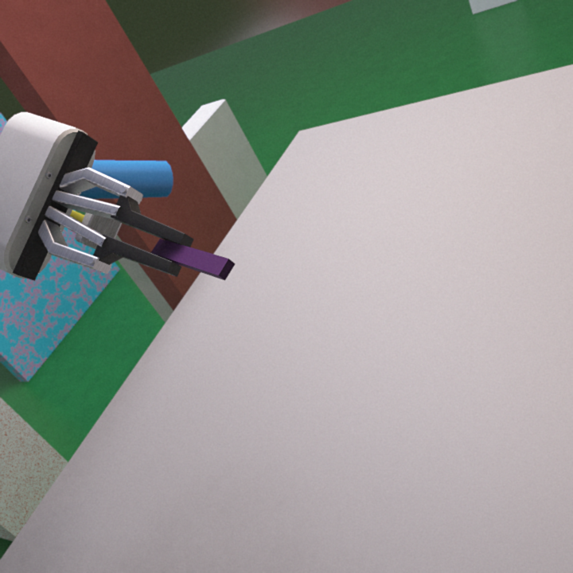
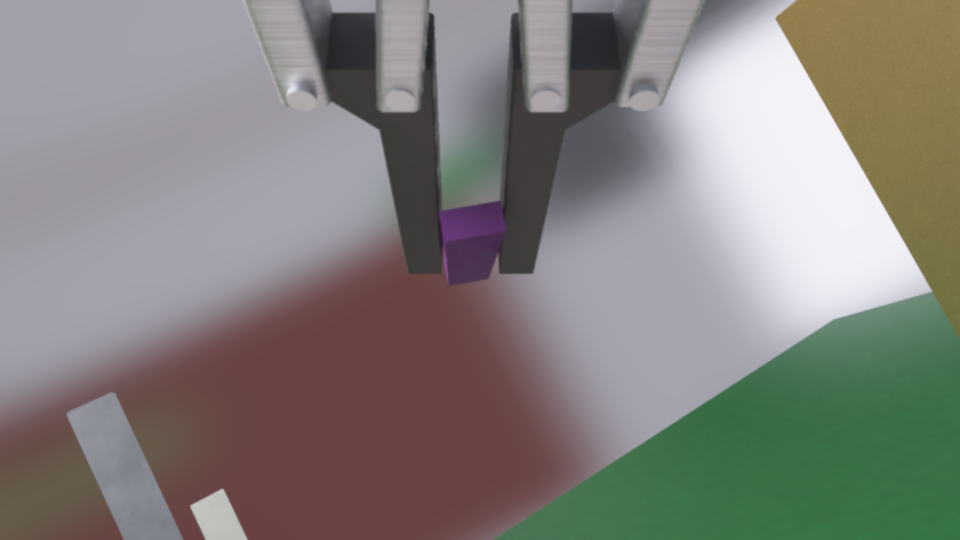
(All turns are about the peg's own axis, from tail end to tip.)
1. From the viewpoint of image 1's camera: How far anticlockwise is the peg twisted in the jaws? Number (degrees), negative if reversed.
-10
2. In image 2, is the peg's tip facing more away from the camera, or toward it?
Away
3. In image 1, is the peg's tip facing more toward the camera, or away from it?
Toward
